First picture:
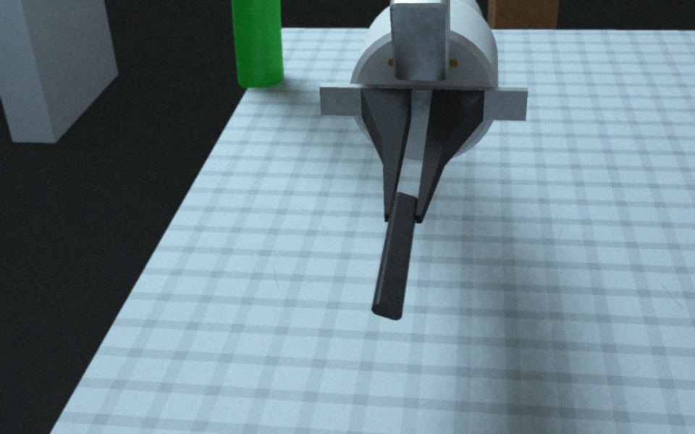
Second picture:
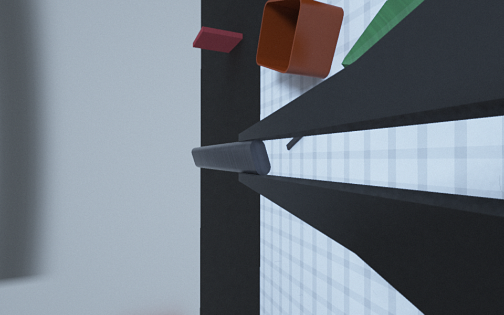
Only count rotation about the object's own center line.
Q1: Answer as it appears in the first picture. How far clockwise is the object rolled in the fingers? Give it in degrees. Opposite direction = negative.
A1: 18
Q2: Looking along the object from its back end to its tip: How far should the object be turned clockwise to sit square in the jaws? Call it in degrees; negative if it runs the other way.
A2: 18
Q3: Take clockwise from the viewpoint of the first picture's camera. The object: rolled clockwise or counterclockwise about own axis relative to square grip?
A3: clockwise
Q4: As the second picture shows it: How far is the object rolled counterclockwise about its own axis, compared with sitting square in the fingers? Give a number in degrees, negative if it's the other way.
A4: 18
